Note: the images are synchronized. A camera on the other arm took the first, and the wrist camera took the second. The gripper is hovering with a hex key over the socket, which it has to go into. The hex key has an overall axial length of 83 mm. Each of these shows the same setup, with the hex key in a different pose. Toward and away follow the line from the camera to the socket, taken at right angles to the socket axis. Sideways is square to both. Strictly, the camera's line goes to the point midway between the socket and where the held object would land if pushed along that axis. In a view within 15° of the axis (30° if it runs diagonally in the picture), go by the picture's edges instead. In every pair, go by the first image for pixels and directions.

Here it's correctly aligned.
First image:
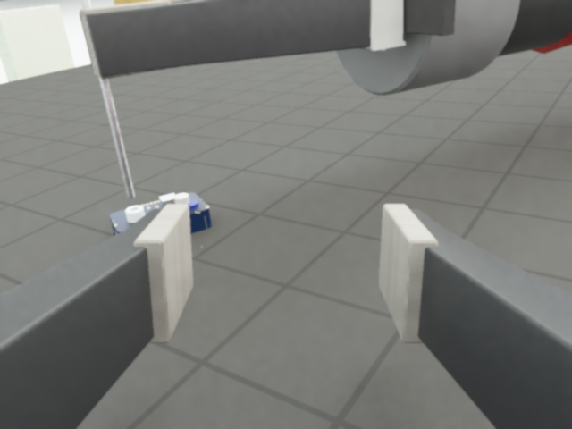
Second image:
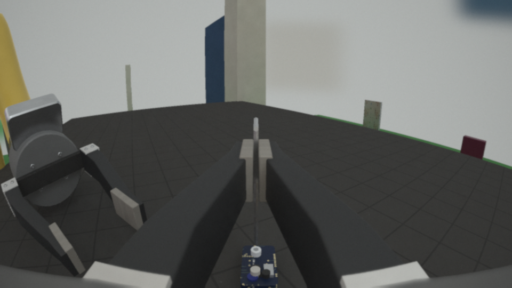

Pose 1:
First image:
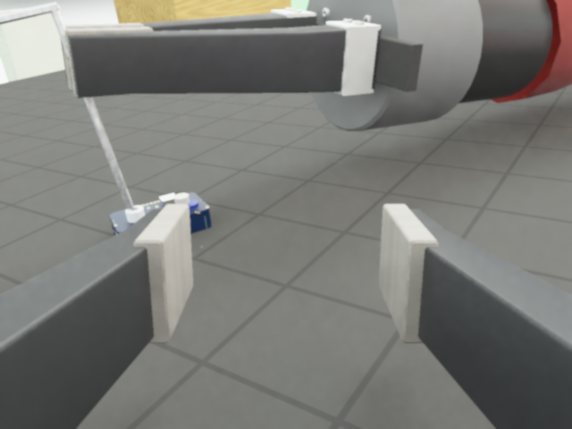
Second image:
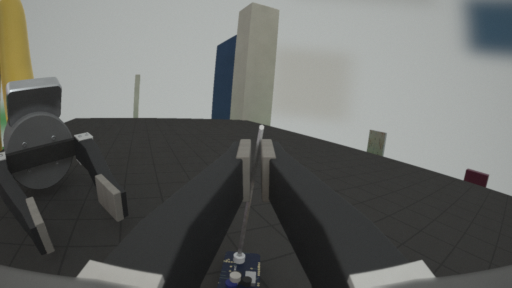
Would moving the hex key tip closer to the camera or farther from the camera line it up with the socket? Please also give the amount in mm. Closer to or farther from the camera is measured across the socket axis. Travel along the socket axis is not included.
0 mm
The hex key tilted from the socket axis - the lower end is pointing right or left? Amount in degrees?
7° right
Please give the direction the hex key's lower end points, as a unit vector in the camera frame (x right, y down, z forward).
[0.23, 0.89, 0.39]

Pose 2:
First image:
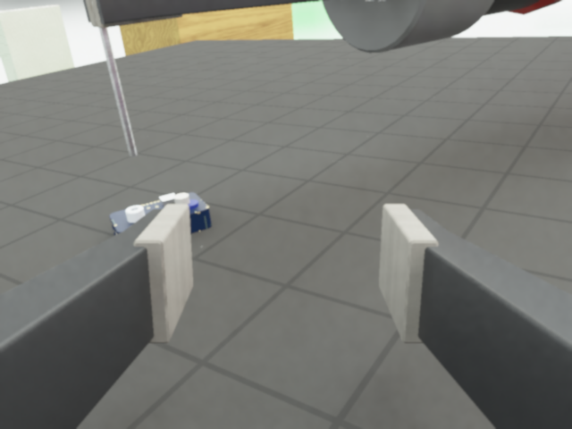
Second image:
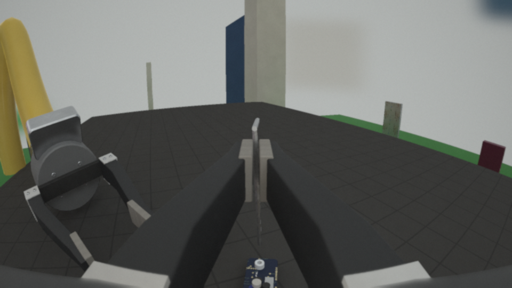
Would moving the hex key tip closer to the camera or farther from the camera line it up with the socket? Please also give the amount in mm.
1 mm closer
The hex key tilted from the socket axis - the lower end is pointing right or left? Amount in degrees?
1° right
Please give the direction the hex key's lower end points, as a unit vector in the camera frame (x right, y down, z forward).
[0.09, 0.88, 0.47]

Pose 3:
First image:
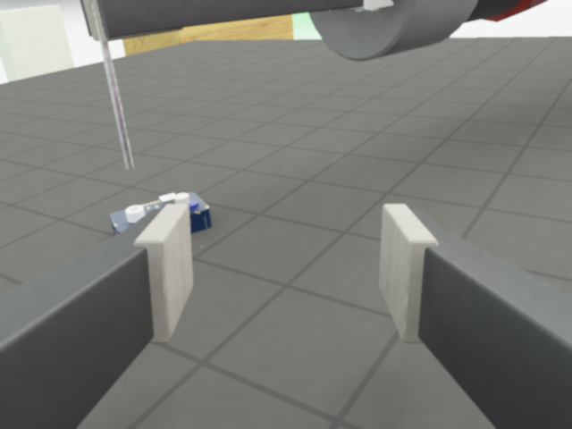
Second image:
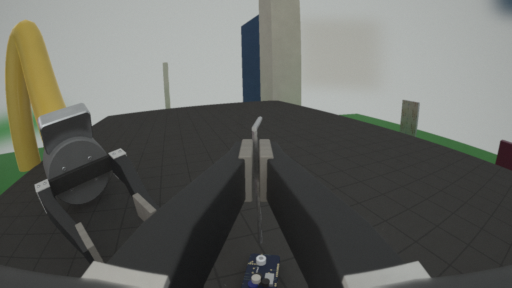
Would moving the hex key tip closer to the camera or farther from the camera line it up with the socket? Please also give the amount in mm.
0 mm
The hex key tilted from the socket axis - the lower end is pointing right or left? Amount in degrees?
1° left
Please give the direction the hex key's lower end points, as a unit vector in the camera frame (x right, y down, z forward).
[0.06, 0.90, 0.44]

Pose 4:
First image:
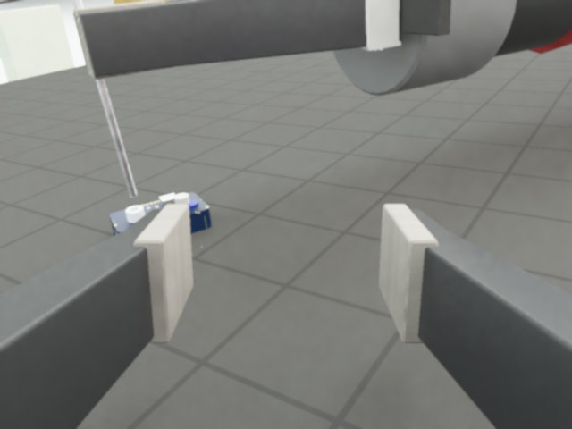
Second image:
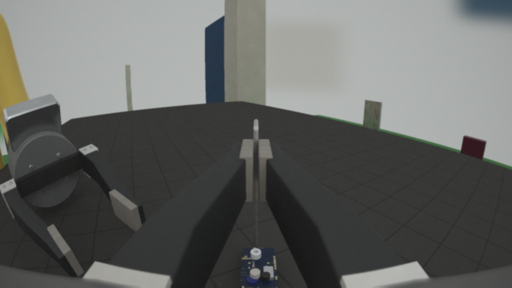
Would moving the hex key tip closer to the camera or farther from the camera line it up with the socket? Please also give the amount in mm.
0 mm
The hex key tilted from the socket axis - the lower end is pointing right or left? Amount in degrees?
3° right
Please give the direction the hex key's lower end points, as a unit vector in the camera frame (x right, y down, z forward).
[0.13, 0.89, 0.44]

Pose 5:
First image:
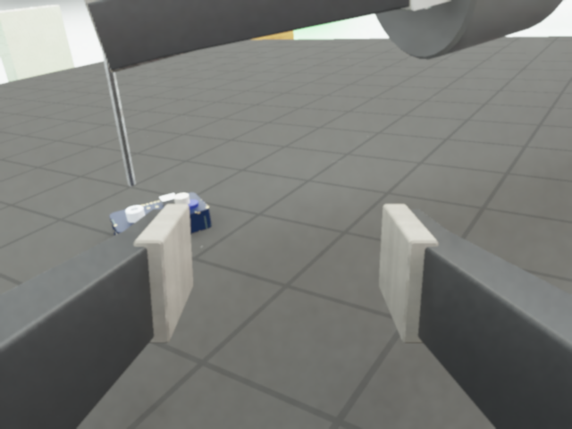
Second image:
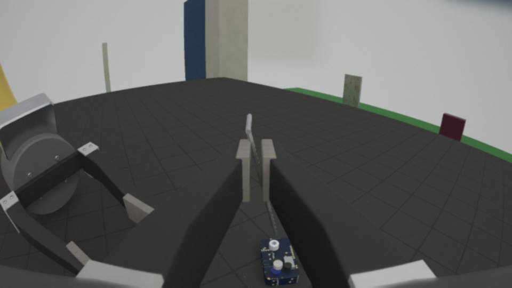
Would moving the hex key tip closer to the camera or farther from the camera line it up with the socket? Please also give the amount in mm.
0 mm
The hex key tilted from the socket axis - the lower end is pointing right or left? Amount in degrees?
2° left
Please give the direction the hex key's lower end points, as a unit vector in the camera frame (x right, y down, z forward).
[-0.02, 0.79, 0.61]
